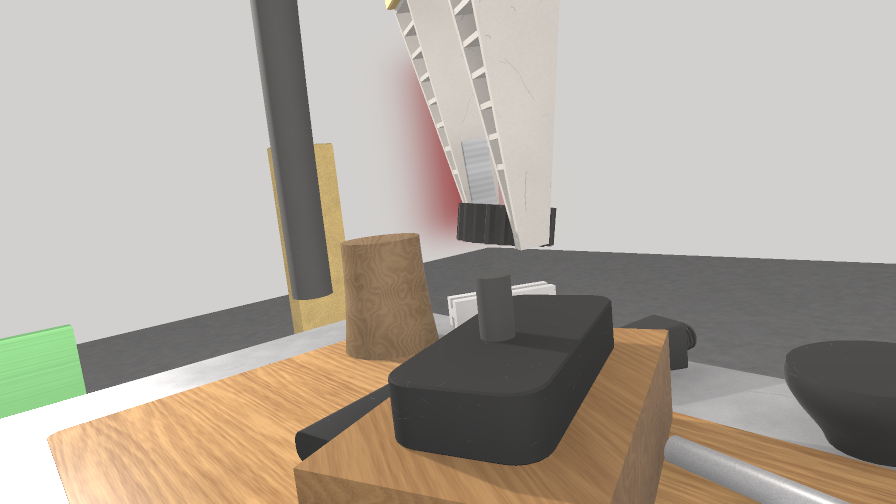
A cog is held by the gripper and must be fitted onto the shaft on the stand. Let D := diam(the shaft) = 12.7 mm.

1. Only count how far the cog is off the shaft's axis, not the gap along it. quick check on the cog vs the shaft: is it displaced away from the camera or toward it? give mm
toward the camera, 8.6 mm

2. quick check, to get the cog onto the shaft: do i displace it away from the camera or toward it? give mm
away from the camera, 8.6 mm

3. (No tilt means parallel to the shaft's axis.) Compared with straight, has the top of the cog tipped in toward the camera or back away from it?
It has tipped 3 degrees back away from the camera.

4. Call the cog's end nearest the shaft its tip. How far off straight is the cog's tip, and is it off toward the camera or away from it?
3°, toward the camera

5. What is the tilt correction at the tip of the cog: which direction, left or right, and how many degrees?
Right, 9°

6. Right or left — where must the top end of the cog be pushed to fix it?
It must be pushed to the left.

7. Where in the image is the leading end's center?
(504, 241)

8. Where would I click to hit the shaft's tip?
(492, 274)

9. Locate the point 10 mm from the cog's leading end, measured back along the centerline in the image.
(506, 211)

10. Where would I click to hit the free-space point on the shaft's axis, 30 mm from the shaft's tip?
(484, 189)

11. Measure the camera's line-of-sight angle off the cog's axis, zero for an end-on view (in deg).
86°

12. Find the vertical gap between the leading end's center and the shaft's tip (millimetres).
12.4 mm

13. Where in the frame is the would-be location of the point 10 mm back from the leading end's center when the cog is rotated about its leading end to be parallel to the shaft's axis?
(501, 212)

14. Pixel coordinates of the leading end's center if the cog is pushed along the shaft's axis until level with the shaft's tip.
(508, 278)

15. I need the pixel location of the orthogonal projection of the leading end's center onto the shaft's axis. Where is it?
(488, 240)
